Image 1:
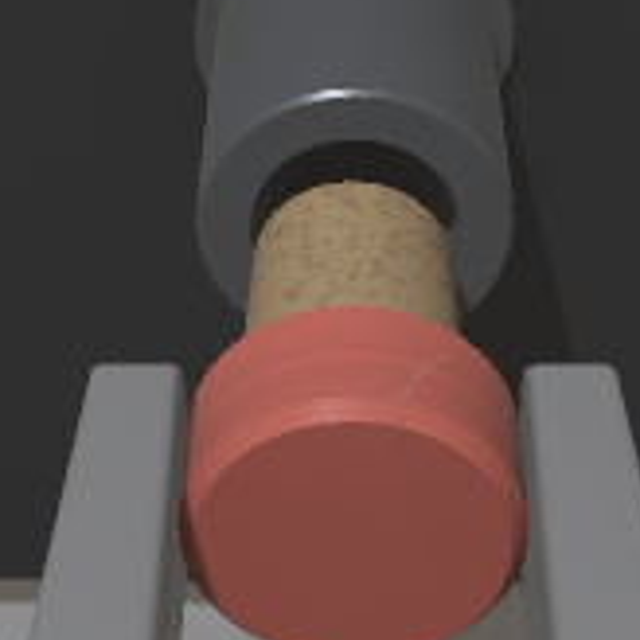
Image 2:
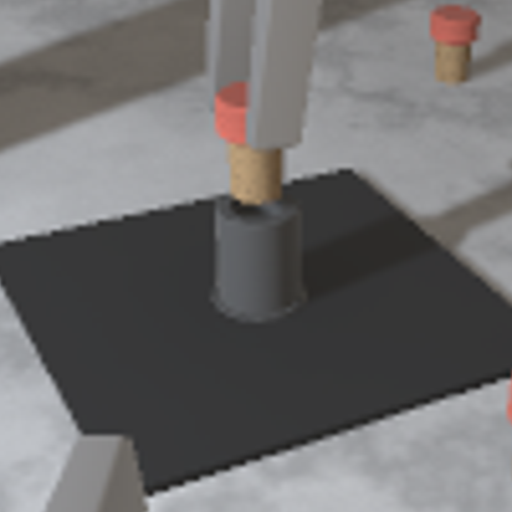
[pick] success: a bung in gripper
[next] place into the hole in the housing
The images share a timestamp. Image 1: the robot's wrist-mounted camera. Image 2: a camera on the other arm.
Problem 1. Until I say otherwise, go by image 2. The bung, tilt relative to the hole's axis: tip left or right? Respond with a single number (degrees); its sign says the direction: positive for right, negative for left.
0
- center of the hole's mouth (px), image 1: (354, 229)
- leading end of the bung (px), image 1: (352, 264)
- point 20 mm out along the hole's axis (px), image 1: (355, 396)
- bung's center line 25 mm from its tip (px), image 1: (352, 493)
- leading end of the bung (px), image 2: (257, 191)
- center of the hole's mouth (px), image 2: (257, 205)
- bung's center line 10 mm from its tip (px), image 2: (256, 160)
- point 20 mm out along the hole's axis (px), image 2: (255, 142)
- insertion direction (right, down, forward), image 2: [-0.04, 0.84, 0.54]
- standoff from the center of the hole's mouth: 4 mm
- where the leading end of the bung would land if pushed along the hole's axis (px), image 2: (257, 205)
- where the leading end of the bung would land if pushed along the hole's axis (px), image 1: (352, 230)
